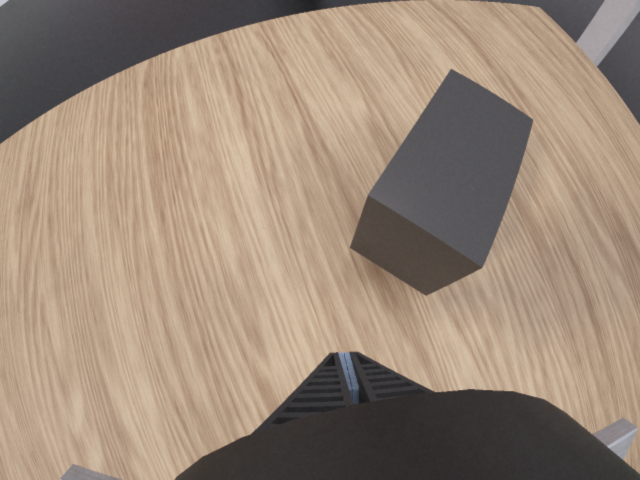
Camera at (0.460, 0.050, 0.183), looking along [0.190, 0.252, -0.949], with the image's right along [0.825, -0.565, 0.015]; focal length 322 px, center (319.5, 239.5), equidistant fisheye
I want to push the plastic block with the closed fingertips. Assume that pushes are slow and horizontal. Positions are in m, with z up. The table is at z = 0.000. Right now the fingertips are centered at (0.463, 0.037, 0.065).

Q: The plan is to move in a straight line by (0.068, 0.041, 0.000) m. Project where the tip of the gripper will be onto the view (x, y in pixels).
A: (416, 185)

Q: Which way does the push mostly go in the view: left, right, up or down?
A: up

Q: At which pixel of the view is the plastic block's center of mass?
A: (443, 183)

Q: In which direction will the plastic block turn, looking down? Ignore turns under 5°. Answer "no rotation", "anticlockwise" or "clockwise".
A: clockwise

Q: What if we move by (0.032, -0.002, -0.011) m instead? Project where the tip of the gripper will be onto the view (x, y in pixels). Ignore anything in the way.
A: (406, 320)

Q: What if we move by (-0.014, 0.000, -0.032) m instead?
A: (312, 378)

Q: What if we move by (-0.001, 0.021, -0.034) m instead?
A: (309, 325)

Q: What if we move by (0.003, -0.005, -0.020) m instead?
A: (352, 367)

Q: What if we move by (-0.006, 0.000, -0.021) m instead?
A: (327, 370)

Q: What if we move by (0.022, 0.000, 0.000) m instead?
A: (391, 330)

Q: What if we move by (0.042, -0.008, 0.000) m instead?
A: (444, 315)
